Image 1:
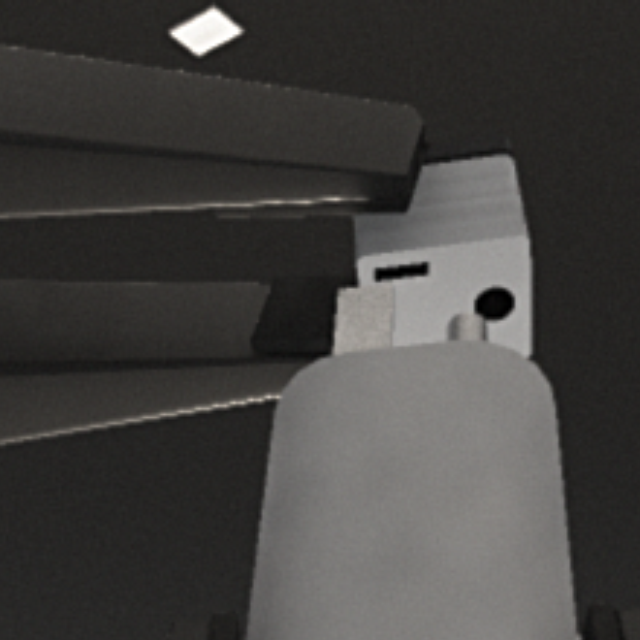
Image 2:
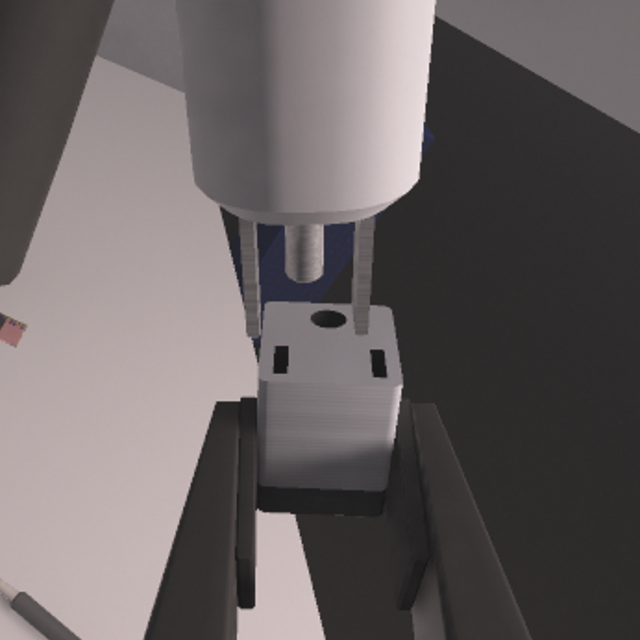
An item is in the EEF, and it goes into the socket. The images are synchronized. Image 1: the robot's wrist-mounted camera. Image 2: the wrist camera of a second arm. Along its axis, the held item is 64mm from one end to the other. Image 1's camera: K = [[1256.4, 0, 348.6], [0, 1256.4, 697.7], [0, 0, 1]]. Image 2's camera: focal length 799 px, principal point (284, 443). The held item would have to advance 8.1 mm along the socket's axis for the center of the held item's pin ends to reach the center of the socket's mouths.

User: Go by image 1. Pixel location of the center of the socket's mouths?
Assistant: (447, 310)

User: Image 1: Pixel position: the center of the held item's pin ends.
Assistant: (417, 332)

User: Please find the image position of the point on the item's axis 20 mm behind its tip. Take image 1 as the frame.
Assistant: (415, 441)

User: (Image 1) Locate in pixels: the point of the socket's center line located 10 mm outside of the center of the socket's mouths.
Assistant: (453, 362)

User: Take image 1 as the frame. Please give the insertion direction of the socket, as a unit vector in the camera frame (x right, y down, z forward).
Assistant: [-0.03, -0.80, 0.60]

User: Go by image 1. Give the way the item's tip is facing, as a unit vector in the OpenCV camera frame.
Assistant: [0.04, -0.78, 0.63]

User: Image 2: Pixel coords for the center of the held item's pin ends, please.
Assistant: (305, 300)

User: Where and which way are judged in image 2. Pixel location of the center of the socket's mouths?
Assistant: (329, 340)

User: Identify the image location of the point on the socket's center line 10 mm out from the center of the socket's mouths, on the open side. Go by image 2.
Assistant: (334, 273)

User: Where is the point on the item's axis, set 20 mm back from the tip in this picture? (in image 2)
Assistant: (304, 141)

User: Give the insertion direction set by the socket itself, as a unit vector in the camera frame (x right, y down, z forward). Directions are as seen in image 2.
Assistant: [-0.03, 0.78, 0.62]

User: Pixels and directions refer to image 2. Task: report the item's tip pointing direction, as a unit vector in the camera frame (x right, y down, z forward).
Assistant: [0.02, 0.74, 0.68]

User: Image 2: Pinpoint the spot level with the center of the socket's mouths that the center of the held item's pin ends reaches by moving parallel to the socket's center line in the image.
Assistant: (302, 355)

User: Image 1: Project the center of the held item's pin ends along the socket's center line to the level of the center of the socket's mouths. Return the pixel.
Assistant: (413, 290)

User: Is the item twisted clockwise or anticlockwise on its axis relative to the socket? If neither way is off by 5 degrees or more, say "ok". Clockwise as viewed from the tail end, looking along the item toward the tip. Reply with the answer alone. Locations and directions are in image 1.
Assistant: ok

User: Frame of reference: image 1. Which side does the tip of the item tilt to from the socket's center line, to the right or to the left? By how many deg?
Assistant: 3.9 degrees right

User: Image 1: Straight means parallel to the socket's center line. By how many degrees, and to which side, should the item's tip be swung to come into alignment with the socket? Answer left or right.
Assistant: 3.9 degrees, left

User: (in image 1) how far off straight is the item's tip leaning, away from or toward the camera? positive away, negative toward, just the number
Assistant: +3.1°

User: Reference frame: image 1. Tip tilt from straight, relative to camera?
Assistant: 3.1° away from the camera.

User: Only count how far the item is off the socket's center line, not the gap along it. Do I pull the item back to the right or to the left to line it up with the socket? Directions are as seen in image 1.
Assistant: right

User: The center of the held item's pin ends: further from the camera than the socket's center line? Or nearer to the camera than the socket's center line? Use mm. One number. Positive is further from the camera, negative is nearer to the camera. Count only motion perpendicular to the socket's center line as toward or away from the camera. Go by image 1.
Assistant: -3.6

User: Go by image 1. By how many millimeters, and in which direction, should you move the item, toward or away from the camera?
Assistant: 3.6 mm away from the camera

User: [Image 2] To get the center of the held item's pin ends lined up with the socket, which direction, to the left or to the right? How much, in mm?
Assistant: 3.4 mm right

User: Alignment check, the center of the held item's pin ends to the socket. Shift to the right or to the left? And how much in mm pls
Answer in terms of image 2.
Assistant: 3.4 mm right
